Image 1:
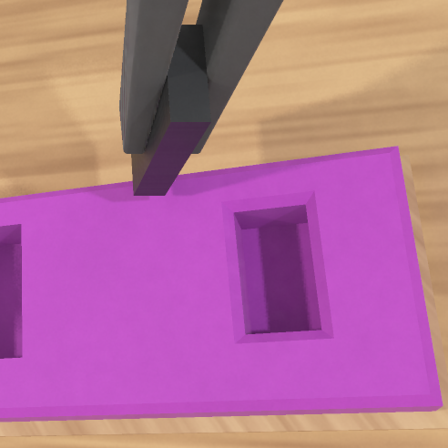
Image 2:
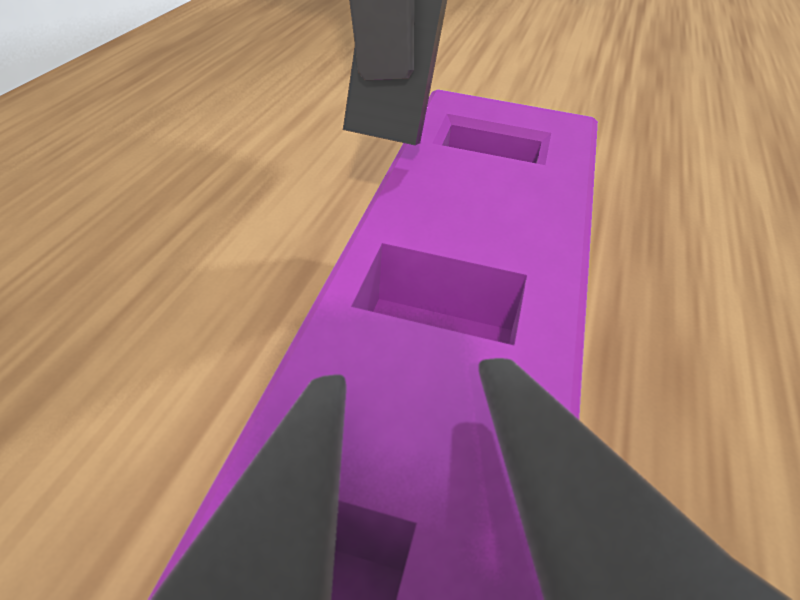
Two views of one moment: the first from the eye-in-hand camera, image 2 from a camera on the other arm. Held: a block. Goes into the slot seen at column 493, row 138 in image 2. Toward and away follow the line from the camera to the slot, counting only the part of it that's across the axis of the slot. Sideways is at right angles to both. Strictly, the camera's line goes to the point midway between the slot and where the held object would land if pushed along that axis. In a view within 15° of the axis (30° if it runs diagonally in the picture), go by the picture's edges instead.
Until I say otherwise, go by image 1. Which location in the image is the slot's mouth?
(274, 266)
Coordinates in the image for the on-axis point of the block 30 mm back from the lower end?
(176, 94)
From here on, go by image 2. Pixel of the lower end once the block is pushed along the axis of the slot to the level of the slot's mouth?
(380, 161)
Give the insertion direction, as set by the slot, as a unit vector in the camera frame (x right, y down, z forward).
[-0.07, 0.73, 0.68]
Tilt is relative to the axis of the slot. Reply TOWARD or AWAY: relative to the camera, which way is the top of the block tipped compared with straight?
AWAY
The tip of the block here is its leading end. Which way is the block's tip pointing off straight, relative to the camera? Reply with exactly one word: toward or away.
toward
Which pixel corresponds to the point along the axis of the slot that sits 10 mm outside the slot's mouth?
(500, 101)
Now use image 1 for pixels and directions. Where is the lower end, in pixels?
(146, 155)
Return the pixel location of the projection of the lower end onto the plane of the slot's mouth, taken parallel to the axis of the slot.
(153, 166)
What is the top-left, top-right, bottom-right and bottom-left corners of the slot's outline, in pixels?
(232, 209), (305, 201), (321, 328), (244, 333)
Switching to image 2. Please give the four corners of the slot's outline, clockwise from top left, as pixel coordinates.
(452, 117), (543, 134), (538, 159), (441, 141)
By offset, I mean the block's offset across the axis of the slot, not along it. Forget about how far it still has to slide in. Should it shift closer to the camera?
No
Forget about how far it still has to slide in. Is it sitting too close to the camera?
Yes
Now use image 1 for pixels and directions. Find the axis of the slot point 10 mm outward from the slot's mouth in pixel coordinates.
(270, 254)
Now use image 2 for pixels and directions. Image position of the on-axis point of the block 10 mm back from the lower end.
(389, 92)
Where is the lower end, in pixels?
(381, 136)
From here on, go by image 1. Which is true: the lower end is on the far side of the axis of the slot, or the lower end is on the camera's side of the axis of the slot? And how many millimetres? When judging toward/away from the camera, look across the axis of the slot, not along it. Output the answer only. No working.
Far side, 31 mm
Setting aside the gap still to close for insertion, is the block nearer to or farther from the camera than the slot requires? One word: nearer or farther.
farther
